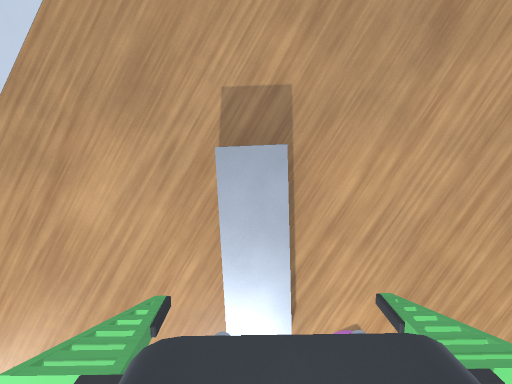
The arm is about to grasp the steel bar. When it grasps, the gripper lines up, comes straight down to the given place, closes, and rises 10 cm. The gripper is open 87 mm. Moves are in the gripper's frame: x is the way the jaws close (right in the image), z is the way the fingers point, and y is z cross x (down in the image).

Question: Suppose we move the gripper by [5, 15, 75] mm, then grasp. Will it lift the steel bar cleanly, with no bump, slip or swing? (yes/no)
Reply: yes

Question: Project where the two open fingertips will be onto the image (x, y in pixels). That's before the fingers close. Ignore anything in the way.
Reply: [209, 263] and [335, 262]

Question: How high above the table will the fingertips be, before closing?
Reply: 9 mm

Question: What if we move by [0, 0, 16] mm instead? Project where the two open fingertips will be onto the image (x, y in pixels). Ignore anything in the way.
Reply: [180, 282] and [361, 280]

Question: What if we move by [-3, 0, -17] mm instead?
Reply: [149, 326] and [386, 323]

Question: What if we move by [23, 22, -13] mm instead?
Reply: [223, 368] and [441, 364]

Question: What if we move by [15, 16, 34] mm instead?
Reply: [216, 294] and [374, 293]

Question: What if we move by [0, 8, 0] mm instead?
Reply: [172, 318] and [374, 315]

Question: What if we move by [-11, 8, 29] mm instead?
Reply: [166, 285] and [330, 283]
